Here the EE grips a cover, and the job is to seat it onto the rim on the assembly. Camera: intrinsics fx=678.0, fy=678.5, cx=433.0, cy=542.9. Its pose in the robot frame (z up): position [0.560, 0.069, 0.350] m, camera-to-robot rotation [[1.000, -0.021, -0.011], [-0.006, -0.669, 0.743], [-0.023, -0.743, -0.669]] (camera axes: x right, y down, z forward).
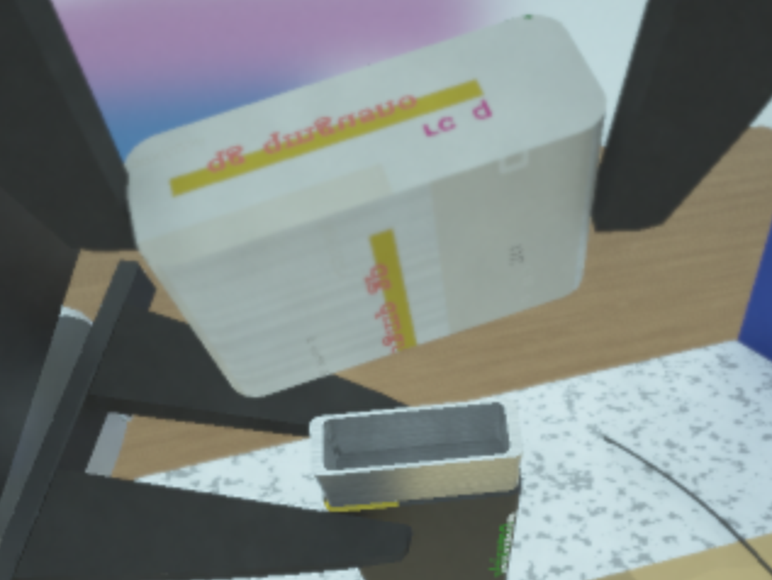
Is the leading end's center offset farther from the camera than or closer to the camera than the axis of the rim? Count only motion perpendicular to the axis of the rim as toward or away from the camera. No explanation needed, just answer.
closer
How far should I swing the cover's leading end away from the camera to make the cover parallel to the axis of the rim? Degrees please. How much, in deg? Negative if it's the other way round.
1
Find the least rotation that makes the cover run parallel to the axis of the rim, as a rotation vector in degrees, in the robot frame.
[0, 3, 1]
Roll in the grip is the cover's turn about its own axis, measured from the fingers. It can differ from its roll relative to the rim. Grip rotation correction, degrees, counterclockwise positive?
-13°
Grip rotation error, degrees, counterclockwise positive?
+13°
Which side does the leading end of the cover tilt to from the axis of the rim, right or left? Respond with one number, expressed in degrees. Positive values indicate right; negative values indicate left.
3
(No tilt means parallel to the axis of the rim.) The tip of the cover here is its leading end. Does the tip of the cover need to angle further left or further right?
Further left
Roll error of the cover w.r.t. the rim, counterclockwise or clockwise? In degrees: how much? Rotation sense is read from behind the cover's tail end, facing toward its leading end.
counterclockwise, 13°
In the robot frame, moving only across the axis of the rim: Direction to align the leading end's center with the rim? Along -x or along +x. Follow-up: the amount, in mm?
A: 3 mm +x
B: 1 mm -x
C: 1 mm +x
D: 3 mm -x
B
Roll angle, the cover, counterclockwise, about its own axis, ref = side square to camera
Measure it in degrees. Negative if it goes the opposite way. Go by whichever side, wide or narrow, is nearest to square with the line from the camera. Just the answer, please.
6
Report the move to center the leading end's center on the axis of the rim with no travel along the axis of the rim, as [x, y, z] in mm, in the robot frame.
[-1.4, 5.6, 3.0]
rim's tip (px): (414, 436)
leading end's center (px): (395, 294)
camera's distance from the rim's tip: 13.3 cm
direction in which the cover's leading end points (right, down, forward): [0.11, 0.34, 0.93]
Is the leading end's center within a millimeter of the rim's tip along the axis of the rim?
no
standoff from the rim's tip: 48 mm
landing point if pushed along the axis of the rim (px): (422, 465)
